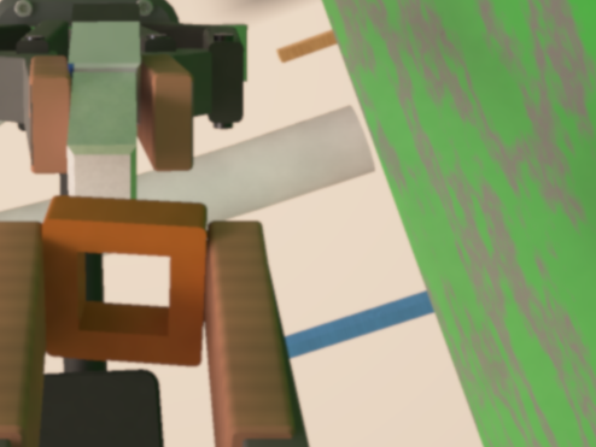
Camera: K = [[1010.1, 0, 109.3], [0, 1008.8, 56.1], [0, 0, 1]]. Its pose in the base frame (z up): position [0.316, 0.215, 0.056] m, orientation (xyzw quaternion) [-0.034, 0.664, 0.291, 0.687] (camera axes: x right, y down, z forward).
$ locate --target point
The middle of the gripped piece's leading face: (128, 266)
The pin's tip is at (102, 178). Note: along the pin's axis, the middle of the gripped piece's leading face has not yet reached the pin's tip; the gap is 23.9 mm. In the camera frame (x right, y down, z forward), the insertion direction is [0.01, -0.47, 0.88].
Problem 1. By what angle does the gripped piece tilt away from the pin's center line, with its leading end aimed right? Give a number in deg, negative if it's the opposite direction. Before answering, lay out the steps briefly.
Leading end at (128, 266)
10 mm back along its center line: (120, 308)
If it were straight, that would be at (129, 317)
The difference has a component of 8.7 px left
At about 7.98 px/mm, that's 8.7 / 7.98 = 1.1 mm
Its rear end leans asin(1.1 / 10) = 6° that way, so its leading end points right
So: +6
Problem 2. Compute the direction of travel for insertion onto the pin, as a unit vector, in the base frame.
[1.00, 0.00, -0.07]
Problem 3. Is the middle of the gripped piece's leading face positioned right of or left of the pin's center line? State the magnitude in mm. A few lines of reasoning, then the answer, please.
Leading end at (128, 266), pin at (102, 178)
Gap along the axis ≈ 23.9 mm
Pushed straight on, it lands at (127, 166)
Its miss has a component of 25.3 px right
Scale that way ≈ 6.42 px/mm
Offset = 25.3 / 6.42 = 3.9 mm
So: 3.9 mm right
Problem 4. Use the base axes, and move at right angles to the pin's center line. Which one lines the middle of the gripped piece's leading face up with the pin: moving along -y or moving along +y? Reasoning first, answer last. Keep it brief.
Move right ≈ -3.9 mm, along [-0.06, 0.36, -0.93]
Move farther from the camera ≈ 2.3 mm, along [0.02, 0.93, 0.36]
y: -3.9 × 0.36 + 2.3 × 0.93 = 0.7 mm
So: +y
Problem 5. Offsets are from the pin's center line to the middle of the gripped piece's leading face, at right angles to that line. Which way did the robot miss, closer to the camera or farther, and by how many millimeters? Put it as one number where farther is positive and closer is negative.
-2.3 mm
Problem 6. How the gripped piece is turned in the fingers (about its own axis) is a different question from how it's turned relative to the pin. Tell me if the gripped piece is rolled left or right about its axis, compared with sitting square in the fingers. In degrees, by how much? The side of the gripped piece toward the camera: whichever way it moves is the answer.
0°
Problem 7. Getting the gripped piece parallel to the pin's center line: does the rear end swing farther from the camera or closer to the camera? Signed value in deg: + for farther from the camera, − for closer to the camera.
+8
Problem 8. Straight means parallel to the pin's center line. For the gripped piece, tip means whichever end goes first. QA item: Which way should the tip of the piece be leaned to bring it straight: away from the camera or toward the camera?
The tip should be leaned 8° toward the camera.
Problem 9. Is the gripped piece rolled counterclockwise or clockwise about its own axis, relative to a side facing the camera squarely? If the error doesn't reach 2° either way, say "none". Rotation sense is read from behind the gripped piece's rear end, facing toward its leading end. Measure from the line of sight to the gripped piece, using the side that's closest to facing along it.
counterclockwise
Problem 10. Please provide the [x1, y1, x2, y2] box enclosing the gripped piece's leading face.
[51, 193, 207, 336]
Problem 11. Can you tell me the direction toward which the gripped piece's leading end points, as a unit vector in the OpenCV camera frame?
[0.12, -0.33, 0.94]
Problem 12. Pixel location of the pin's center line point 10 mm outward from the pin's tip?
(101, 216)
